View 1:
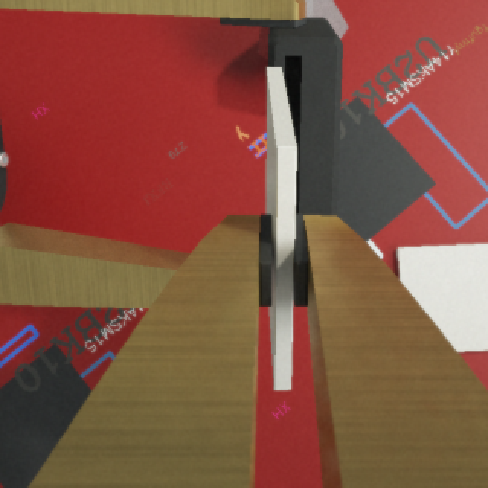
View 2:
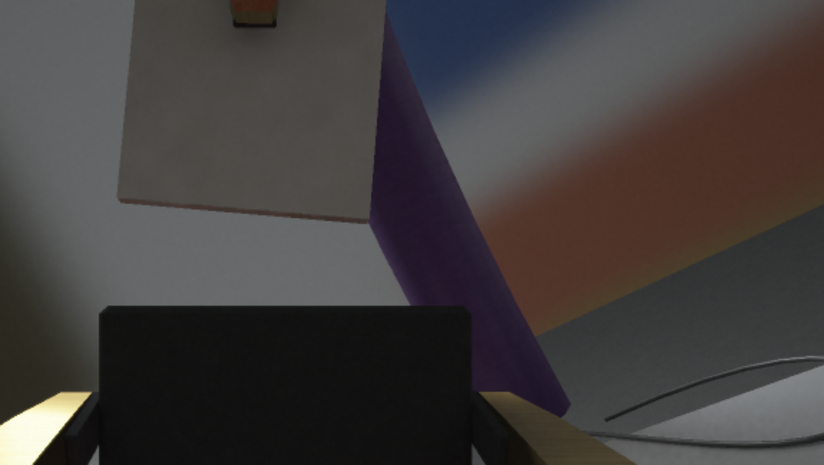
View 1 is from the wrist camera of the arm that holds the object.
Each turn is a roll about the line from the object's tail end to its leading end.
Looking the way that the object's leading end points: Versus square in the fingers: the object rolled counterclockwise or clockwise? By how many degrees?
0°
